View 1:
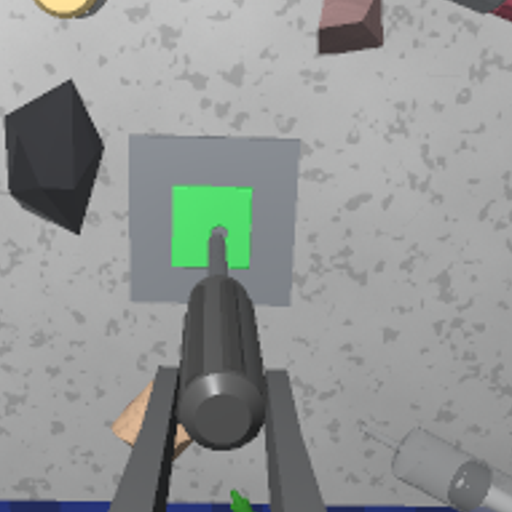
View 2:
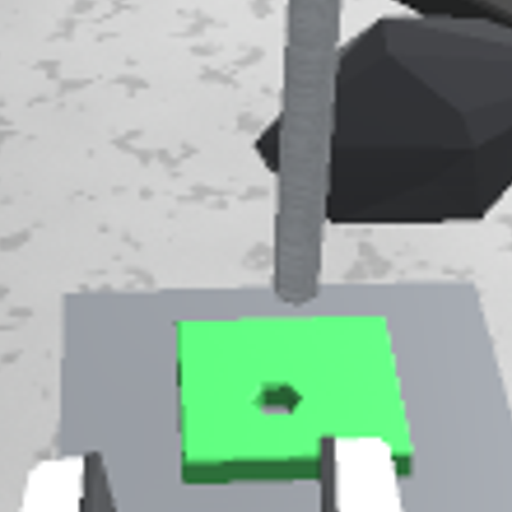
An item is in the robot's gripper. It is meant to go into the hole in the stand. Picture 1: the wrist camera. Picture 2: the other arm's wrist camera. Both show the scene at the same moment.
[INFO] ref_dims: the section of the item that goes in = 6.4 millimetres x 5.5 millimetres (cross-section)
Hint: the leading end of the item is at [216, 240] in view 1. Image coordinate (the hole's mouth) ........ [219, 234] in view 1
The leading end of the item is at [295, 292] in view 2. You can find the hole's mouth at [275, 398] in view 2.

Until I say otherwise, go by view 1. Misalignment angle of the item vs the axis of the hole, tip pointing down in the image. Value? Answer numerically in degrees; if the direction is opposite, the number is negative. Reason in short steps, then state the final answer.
Tip at [216, 240]
50 mm back along its center line: [217, 278]
If it were straight, that would be at [213, 281]
The difference has a component of 3.0 px up in the image
At about 3.16 px/mm, that's 3.0 / 3.16 = 0.9 mm
Its back end leans asin(0.9 / 50) = 1° that way, so its tip points down in the image
Answer: 1
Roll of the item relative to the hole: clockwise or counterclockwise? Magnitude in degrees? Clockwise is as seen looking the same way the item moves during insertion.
Can't tell exactly from this view: somewhere between 34° clockwise and 1° counterclockwise. A closer look or another angle would help.
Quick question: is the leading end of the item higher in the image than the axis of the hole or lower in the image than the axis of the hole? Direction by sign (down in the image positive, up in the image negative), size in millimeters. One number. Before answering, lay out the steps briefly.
Tip at [216, 240], hole at [219, 234]
Gap along the axis ≈ 18.1 mm
Pushed straight in, it lands at [217, 228]
Its miss has a component of 5.9 px up in the image
Scale that way ≈ 2.58 px/mm
Offset = 5.9 / 2.58 = 2.3 mm
Answer: -2.3
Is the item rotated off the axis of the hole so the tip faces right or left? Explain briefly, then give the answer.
Tip at [216, 240]
50 mm back along its center line: [217, 278]
If it were straight, that would be at [213, 281]
The difference has a component of 4.4 px right
At about 3.31 px/mm, that's 4.4 / 3.31 = 1.3 mm
Its back end leans asin(1.3 / 50) = 1° that way, so its tip points left
Answer: Left
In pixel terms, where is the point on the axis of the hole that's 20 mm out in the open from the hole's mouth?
[218, 248]
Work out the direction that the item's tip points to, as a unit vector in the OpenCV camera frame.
[0.00, -0.35, 0.94]
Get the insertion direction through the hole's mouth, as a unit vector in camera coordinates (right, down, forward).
[0.02, -0.36, 0.93]
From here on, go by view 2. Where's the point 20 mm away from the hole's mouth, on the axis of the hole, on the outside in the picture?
[279, 285]
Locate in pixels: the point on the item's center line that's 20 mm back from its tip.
[303, 170]
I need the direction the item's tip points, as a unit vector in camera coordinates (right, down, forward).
[-0.03, 0.79, 0.61]
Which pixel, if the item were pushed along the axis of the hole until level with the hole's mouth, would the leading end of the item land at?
[291, 393]
